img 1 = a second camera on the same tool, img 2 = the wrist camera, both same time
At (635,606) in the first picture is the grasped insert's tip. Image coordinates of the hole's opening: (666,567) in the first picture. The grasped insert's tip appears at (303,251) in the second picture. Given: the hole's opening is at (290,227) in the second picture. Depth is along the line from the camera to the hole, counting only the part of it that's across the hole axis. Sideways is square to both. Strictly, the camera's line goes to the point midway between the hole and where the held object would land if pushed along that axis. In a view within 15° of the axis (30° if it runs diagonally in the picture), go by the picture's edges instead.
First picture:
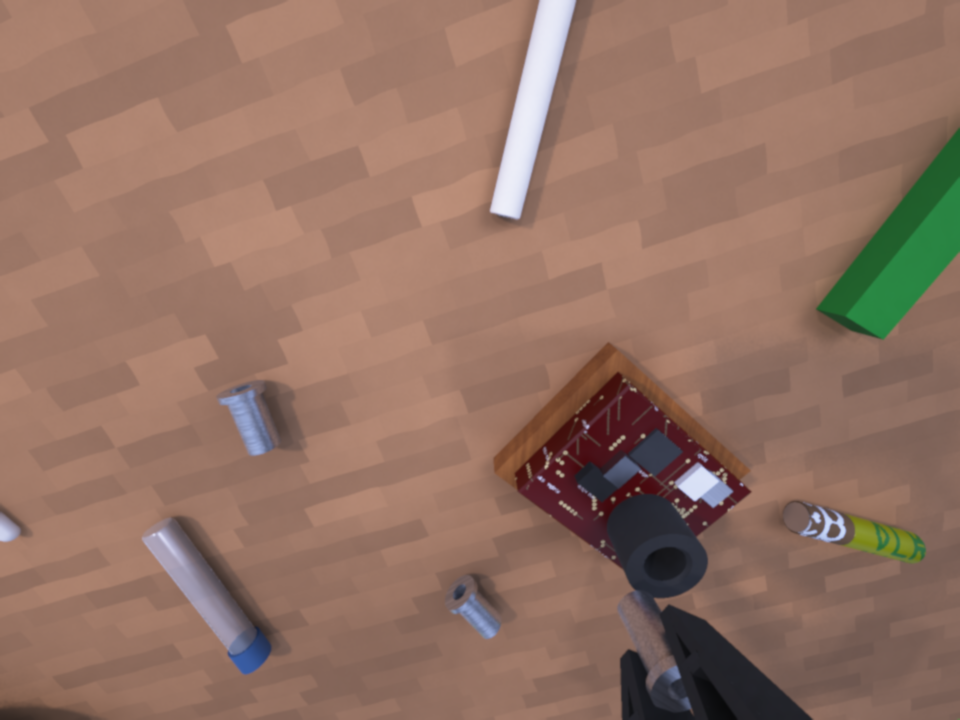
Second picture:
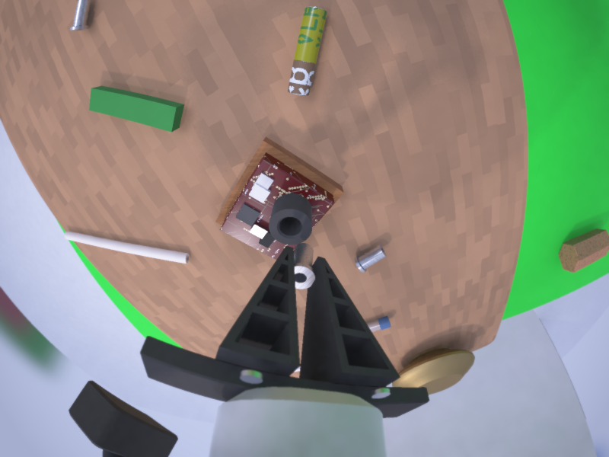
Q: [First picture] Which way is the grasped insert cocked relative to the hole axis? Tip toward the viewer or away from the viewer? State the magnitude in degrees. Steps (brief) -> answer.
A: If it were straight, the grasped insert would be seen about 52° from end-on
It's seen about 51° from end-on
Its rear end leans 52 - 51 = 1° toward the viewer, so its tip points away from the viewer
Answer: Away, 1 degree
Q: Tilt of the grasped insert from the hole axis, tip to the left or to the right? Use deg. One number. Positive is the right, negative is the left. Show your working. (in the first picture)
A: Tip at (635,606)
10 mm back along its center line: (657,644)
If it were straight, that would be at (653,646)
The difference has a component of 4.6 px to the right
At about 4.6 px/mm, that's 4.6 / 4.6 = 1.0 mm
Its rear end leans asin(1.0 / 10) = 6° that way, so its tip points to the left
Answer: -6
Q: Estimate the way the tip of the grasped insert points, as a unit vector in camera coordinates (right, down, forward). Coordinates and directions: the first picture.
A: [-0.10, -0.25, 0.96]
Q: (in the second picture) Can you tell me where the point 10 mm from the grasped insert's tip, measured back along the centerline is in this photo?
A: (301,264)
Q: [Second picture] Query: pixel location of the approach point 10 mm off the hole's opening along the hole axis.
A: (289,240)
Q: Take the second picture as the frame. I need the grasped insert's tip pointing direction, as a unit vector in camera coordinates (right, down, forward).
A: [0.08, -0.50, 0.86]
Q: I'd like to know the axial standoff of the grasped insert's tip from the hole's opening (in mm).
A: 6.3 mm
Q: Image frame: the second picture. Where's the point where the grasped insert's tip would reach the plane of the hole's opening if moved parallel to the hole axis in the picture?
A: (303,242)
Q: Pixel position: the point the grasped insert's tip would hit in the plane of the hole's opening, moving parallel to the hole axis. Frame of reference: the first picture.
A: (626,584)
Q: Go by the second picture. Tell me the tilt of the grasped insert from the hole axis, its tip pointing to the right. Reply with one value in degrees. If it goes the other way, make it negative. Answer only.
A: 4
